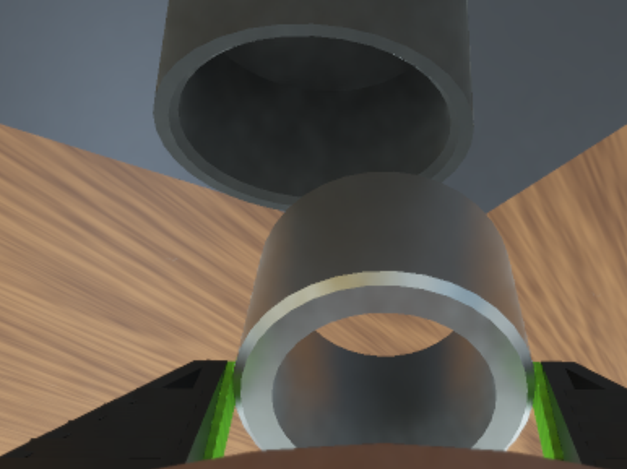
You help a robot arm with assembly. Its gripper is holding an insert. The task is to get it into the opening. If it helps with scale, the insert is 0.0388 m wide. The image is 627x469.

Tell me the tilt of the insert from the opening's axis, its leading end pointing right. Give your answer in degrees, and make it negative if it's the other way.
2
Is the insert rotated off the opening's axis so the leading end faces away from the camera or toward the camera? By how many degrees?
31° away
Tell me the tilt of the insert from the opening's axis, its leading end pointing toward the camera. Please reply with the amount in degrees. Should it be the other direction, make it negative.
-31
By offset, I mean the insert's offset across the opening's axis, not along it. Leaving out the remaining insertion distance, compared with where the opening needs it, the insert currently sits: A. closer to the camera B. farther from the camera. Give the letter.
B
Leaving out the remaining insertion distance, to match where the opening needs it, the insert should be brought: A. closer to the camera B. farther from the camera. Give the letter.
A
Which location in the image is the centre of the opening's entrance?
[316, 136]
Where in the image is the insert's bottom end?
[384, 284]
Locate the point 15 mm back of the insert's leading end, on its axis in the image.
[384, 346]
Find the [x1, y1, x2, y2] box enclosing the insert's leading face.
[259, 171, 510, 379]
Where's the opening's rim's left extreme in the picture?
[179, 131]
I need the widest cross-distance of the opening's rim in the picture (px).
273
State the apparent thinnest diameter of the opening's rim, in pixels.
160
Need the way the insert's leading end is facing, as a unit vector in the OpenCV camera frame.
[-0.01, -0.58, 0.81]
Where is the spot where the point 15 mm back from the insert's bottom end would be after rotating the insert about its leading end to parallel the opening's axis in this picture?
[384, 377]
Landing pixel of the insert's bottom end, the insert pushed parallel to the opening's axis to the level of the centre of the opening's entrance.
[384, 165]
